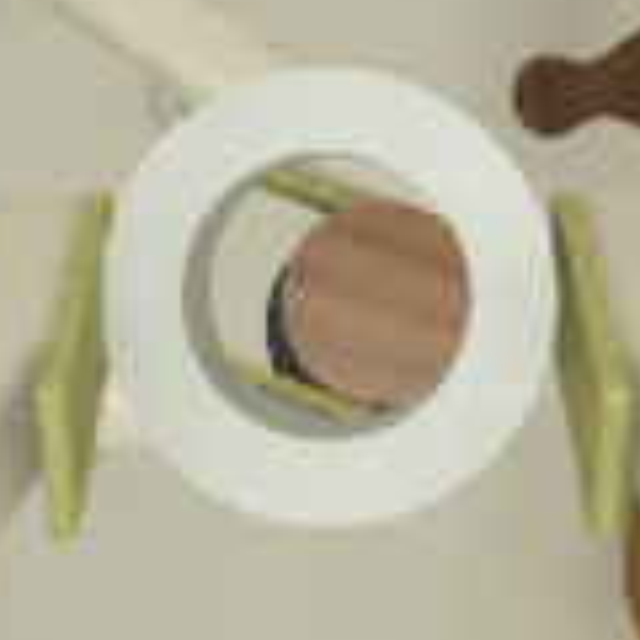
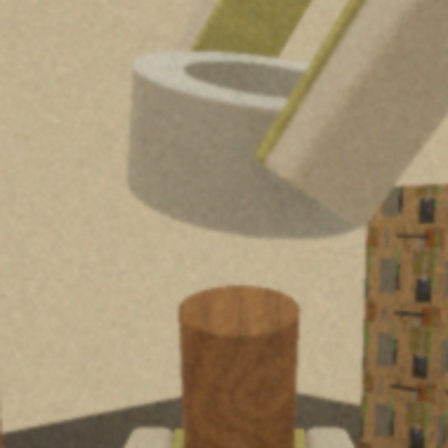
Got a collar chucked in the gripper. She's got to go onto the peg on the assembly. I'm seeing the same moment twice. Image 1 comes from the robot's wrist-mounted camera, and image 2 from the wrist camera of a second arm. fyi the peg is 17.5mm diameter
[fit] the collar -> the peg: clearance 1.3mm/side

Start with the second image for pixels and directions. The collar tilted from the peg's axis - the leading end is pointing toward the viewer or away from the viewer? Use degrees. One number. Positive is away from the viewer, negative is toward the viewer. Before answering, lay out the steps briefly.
If it were straight, the collar would be seen about 74° from end-on
It's seen about 73° from end-on
Its tail end leans 74 - 73 = 1° toward the viewer, so its leading end points away from the viewer
=> 1
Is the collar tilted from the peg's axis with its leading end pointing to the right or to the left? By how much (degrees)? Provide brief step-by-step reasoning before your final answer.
Leading end at (250, 193)
10 mm back along its center line: (261, 113)
If it were straight, that would be at (250, 112)
The difference has a component of 11.0 px to the right
At about 8.23 px/mm, that's 11.0 / 8.23 = 1.3 mm
Its tail end leans asin(1.3 / 10) = 7° that way, so its leading end points to the left
=> Left, 7°
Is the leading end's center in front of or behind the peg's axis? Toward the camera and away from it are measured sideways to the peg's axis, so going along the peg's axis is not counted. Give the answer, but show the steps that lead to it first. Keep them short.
Leading end at (250, 193), peg at (238, 308)
Gap along the axis ≈ 17.7 mm
Pushed straight on, it lands at (249, 319)
Its miss has a component of 10.3 px toward the viewer
Scale that way ≈ 2.96 px/mm
Offset = 10.3 / 2.96 = 3.5 mm
=> In front
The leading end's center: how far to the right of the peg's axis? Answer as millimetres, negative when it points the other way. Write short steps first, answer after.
Leading end at (250, 193), peg at (238, 308)
Gap along the axis ≈ 17.7 mm
Pushed straight on, it lands at (249, 319)
Its miss has a component of 10.3 px to the right
Scale that way ≈ 7.07 px/mm
Offset = 10.3 / 7.07 = 1.5 mm
=> 1.5
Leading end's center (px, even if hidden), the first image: (339, 287)
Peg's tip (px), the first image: (382, 301)
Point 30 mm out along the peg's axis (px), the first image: (393, 273)
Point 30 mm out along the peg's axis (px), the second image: (238, 87)
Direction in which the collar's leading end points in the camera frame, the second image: [-0.11, 0.84, 0.53]
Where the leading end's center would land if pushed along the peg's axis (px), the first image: (338, 302)
